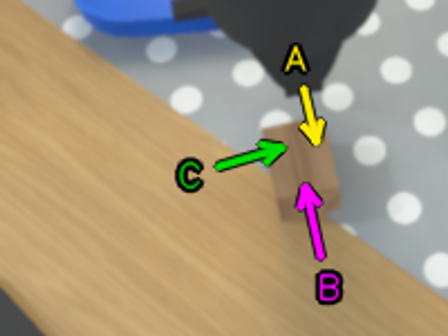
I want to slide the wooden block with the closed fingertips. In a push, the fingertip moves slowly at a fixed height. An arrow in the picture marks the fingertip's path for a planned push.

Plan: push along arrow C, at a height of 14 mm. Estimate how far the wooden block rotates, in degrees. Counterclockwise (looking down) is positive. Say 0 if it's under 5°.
-42
